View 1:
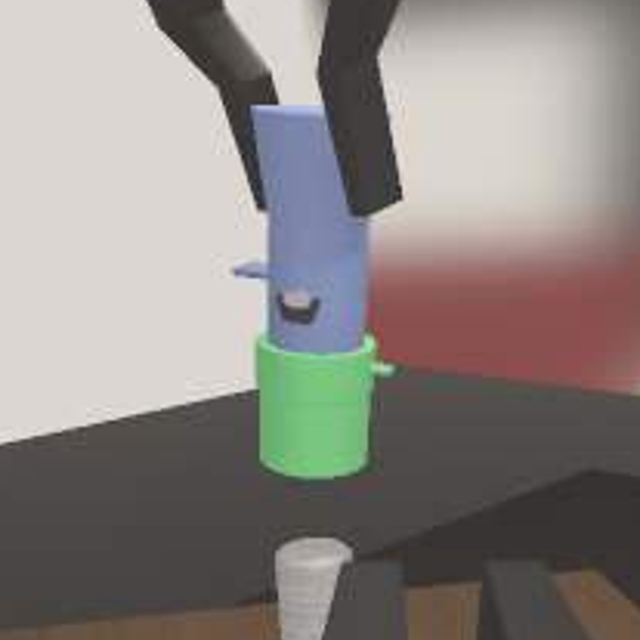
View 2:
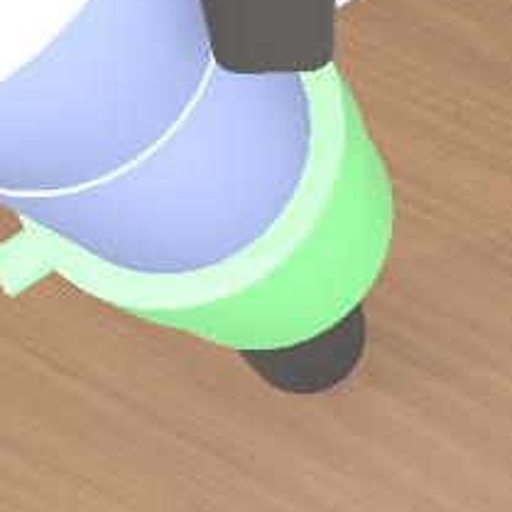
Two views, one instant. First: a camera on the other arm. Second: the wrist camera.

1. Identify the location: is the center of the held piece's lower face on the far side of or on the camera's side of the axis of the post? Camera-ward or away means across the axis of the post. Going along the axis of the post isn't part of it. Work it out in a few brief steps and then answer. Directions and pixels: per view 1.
View 1: bottom at (313, 458), post at (312, 548)
View 2: bottom at (264, 218), post at (251, 224)
Let g be the gap along the axis, d the offset away from view 1's camera, and s the offset to the right in view 1
s ≈ 1.8 mm
In view 1 it looks 25.1 mm out along the axis: 0.94 g + 0.33 d = 25.1
In view 2 it looks 0.0 mm out along the axis: 0.26 g - 0.84 d - 0.47 s = 0.0
Solving: g = 24.4 mm, d = 6.5 mm
=> far side
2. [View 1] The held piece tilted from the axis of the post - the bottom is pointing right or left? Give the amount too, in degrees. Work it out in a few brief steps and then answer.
Bottom at (313, 458)
50 mm back along its center line: (317, 272)
If it were straight, that would be at (300, 269)
The difference has a component of 16.4 px right
At about 3.89 px/mm, that's 16.4 / 3.89 = 4.2 mm
Its tail end leans asin(4.2 / 50) = 5° that way, so its bottom points left
=> left, 5°
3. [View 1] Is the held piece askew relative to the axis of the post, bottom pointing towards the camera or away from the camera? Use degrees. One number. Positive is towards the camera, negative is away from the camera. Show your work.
If it were straight, the held piece would be seen about 75° from end-on
It's seen about 69° from end-on
Its tail end leans 75 - 69 = 6° towards the camera, so its bottom points away from the camera
=> -6
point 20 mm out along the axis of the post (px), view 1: (308, 479)
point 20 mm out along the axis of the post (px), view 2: (232, 184)
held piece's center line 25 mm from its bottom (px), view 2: (198, 158)
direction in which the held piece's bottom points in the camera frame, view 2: [0.14, 0.28, 0.95]
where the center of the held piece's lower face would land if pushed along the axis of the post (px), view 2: (283, 262)
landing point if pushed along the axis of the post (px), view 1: (318, 540)
